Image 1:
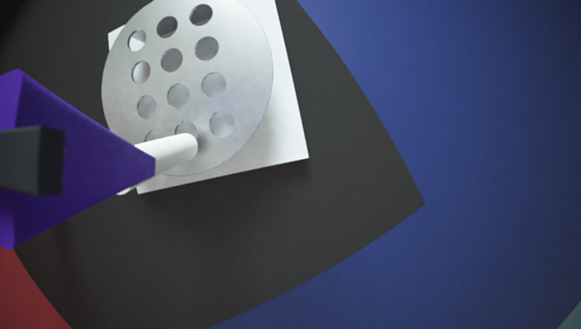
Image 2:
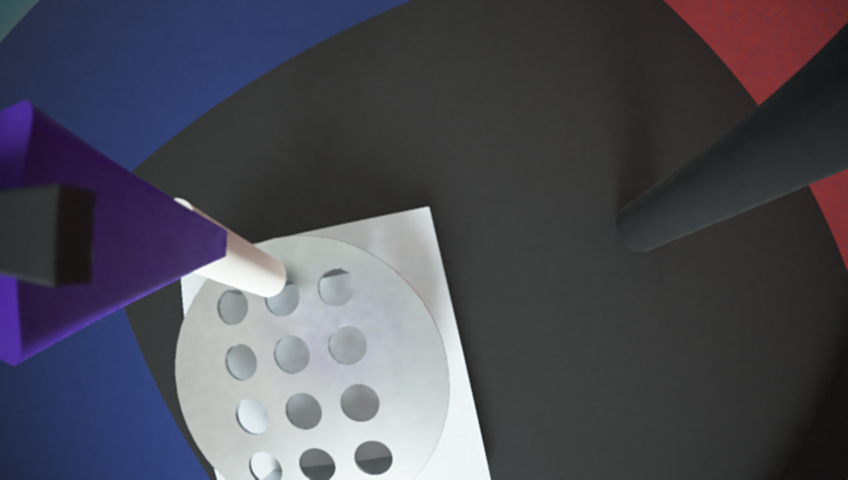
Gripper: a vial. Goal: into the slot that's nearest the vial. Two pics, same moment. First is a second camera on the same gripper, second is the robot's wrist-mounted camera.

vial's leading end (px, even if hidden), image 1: (186, 146)
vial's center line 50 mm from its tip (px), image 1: (161, 155)
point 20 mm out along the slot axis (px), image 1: (177, 135)
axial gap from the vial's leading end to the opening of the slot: 12.7 mm
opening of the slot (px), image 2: (281, 297)
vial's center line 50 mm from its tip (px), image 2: (233, 261)
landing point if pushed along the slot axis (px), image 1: (190, 145)
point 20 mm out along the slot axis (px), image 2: (270, 294)
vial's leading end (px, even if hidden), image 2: (269, 277)

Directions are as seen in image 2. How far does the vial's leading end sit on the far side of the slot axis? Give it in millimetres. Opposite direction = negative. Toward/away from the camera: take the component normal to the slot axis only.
8.0
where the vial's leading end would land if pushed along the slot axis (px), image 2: (276, 280)
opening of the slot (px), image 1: (185, 133)
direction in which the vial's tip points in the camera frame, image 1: [-0.01, -0.21, 0.98]

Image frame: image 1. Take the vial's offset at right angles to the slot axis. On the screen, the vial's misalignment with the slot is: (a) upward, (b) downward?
(b) downward

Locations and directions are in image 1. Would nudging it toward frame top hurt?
No

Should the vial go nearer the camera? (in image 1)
No

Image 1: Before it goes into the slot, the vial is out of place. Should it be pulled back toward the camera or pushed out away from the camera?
Pushed out
